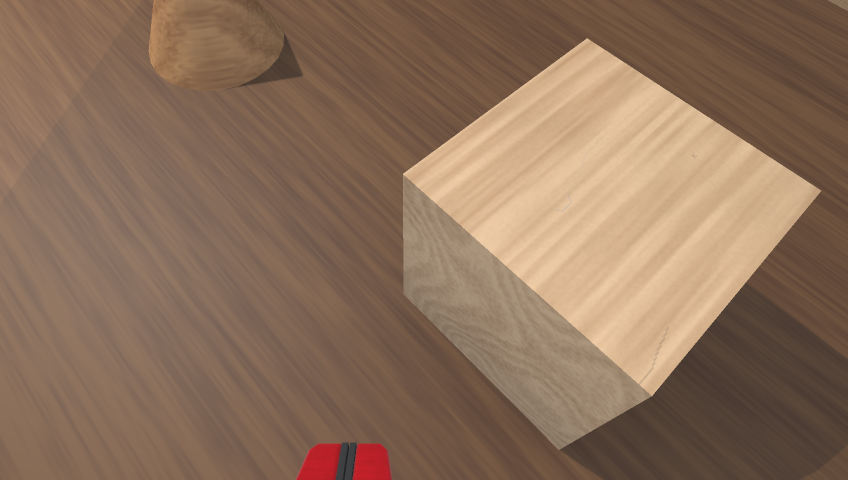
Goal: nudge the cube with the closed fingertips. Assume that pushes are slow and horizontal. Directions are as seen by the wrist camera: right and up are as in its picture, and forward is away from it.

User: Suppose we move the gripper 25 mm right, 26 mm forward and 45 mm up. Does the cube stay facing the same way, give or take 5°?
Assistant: No

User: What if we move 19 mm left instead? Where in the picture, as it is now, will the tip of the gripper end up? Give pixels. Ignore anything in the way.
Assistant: (241, 451)

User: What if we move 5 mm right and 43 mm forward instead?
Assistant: (391, 384)
